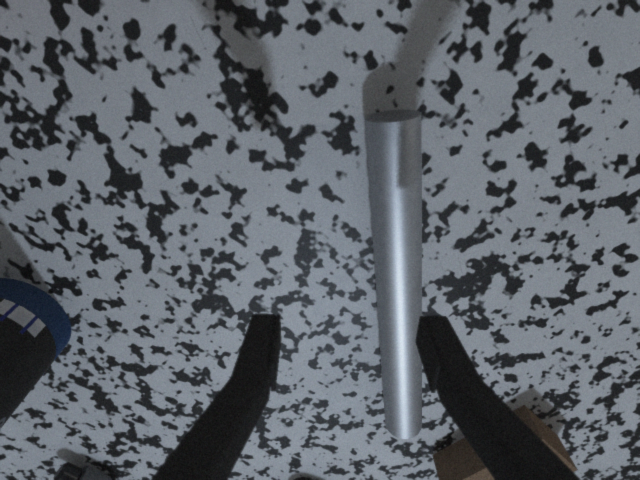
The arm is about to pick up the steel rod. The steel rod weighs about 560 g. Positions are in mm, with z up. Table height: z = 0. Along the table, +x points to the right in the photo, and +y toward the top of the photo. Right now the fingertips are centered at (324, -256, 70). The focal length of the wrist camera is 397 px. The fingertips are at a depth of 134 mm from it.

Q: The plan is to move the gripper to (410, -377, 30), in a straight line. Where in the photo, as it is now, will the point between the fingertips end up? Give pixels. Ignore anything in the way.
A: (487, 446)

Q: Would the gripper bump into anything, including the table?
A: No.

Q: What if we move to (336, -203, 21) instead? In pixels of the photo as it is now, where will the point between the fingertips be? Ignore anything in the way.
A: (376, 136)

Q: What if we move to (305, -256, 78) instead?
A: (292, 345)

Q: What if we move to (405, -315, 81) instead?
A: (557, 466)

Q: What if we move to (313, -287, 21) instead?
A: (317, 311)

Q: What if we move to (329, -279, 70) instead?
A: (362, 378)

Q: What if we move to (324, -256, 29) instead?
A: (342, 264)

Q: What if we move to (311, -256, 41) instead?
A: (313, 280)
